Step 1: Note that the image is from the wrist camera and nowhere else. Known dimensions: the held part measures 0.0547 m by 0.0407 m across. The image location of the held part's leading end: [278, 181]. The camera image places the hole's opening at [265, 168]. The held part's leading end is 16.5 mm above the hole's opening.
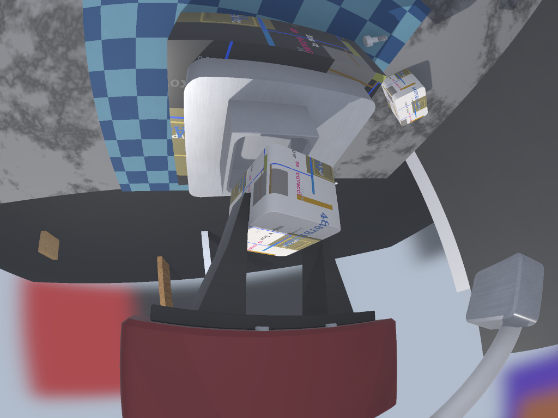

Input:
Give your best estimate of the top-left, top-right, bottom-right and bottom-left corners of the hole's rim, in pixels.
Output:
[238, 138], [310, 141], [283, 190], [228, 192]

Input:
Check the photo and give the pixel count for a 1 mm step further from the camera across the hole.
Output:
0.9

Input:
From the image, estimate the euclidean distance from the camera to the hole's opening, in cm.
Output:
15.2 cm

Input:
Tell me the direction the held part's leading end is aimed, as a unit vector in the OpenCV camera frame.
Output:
[0.00, -0.89, 0.46]

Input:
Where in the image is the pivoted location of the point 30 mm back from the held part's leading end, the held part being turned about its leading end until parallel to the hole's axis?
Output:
[289, 229]

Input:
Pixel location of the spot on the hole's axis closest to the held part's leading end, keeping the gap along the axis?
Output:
[269, 190]

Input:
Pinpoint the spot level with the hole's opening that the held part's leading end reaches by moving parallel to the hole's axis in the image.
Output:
[273, 158]

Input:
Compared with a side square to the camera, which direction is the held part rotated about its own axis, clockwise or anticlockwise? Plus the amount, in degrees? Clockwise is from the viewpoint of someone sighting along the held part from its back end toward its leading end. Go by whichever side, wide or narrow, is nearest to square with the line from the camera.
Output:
Clockwise, 31 degrees

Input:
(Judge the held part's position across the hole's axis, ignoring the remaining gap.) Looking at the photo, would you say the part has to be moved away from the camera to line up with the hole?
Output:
Yes

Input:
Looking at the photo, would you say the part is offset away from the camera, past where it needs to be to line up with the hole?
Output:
No

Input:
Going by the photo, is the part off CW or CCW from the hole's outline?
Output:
It's off 15° CW.

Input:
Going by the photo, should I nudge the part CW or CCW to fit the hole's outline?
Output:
Nudge it 15° CCW.

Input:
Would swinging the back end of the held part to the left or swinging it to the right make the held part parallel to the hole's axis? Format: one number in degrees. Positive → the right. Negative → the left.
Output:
11

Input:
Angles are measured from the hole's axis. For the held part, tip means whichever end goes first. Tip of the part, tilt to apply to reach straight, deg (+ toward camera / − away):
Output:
4°

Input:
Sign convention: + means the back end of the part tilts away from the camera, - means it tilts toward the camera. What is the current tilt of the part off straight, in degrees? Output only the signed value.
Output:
-4

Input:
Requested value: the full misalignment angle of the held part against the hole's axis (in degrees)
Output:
12 degrees
